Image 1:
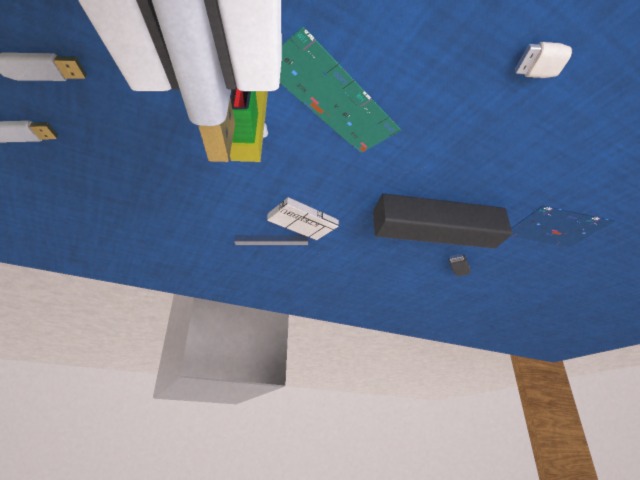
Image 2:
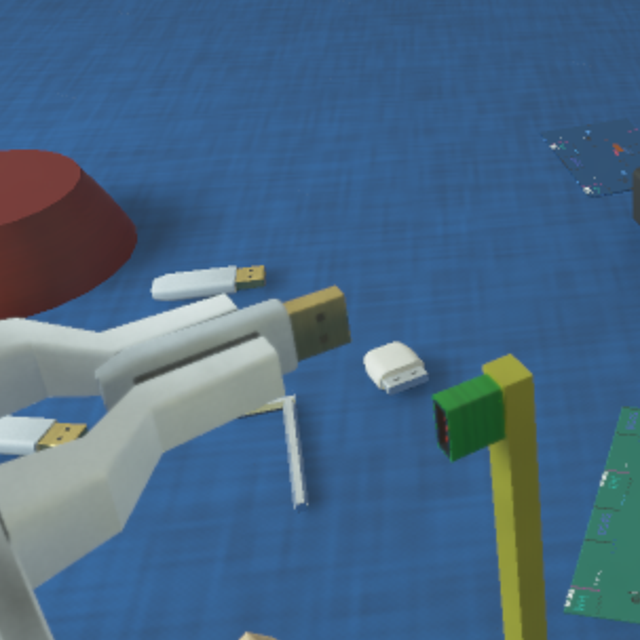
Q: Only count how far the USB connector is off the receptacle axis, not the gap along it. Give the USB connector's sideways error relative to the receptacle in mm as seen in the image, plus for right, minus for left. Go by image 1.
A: -7 mm
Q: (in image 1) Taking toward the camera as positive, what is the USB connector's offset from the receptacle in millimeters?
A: 37 mm
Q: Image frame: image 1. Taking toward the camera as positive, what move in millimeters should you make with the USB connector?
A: -37 mm
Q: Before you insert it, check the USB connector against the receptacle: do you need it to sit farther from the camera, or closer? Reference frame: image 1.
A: Farther
